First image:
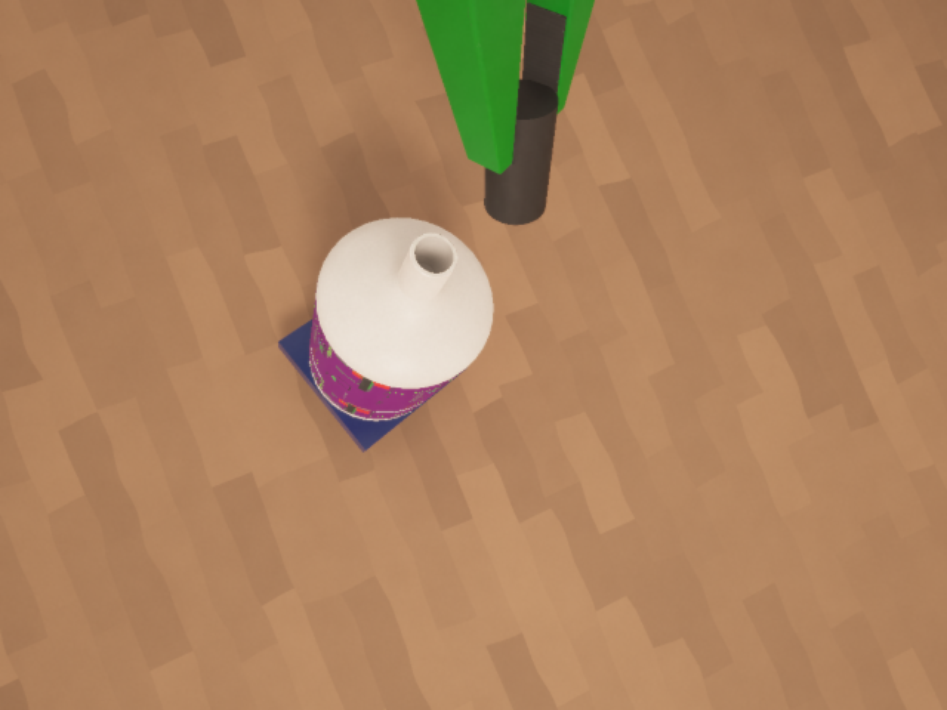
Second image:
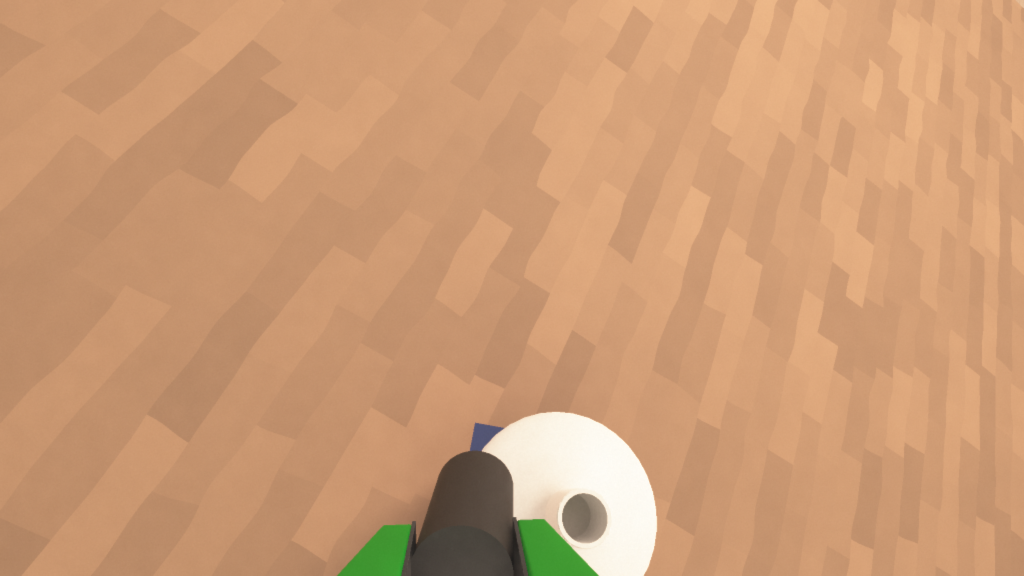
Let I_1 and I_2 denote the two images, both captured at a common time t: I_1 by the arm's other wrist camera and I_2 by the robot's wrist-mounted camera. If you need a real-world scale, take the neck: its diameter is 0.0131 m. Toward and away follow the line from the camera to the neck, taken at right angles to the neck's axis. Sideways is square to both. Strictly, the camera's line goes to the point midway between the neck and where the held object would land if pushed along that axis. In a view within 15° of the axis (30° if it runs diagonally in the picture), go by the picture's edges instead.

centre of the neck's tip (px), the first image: [434, 254]
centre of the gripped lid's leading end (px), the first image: [514, 205]
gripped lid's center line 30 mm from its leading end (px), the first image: [521, 103]
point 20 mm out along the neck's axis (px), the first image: [454, 219]
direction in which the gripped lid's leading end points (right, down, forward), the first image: [0.00, 0.59, 0.81]
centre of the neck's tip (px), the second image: [584, 517]
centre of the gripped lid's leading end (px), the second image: [475, 487]
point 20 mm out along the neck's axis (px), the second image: [606, 522]
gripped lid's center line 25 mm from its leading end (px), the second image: [464, 553]
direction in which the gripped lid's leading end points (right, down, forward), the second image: [0.00, -0.09, 1.00]
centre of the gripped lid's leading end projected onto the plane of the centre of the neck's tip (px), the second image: [474, 487]
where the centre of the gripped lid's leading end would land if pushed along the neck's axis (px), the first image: [507, 214]
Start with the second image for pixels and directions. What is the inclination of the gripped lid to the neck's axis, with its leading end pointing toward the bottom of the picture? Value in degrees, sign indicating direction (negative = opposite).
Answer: -26
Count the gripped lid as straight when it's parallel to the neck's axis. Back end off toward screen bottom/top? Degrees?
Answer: Toward screen bottom, 26°
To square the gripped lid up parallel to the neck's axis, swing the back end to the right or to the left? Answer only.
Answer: right
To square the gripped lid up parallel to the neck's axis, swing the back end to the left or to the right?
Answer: right
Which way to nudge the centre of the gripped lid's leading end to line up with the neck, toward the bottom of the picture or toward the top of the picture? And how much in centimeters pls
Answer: down, 0.66 cm
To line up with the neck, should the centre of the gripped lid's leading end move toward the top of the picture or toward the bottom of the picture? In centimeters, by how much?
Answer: down, 0.66 cm
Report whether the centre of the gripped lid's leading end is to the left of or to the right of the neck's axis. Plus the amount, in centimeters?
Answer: left, 2.55 cm
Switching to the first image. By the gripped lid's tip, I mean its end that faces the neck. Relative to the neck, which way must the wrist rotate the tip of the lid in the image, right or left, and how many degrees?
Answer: Left, 25 degrees
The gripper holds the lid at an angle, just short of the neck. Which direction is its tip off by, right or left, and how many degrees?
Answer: Right, 25 degrees
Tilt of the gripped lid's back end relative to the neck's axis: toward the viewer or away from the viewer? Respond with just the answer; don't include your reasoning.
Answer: away
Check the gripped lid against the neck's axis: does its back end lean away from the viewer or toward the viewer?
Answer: away
